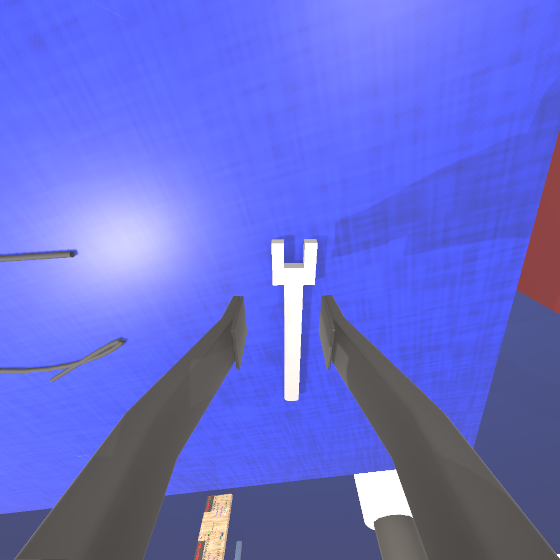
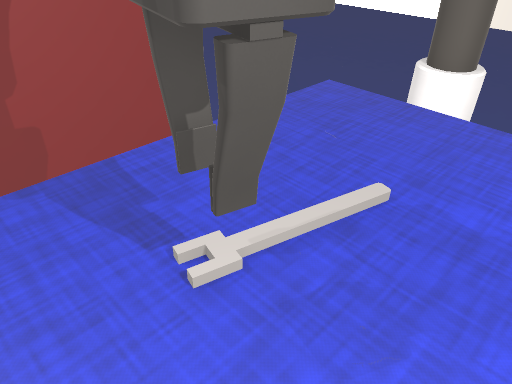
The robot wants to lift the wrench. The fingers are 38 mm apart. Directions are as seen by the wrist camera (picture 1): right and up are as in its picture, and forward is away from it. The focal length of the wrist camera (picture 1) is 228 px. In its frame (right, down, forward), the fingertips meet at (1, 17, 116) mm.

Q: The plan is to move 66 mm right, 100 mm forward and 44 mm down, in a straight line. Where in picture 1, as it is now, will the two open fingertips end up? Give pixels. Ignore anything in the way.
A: (330, 344) and (370, 344)

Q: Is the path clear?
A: No

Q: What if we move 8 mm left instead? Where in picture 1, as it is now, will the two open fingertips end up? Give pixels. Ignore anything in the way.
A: (230, 314) and (305, 313)

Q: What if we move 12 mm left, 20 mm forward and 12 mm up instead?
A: (230, 290) and (294, 289)
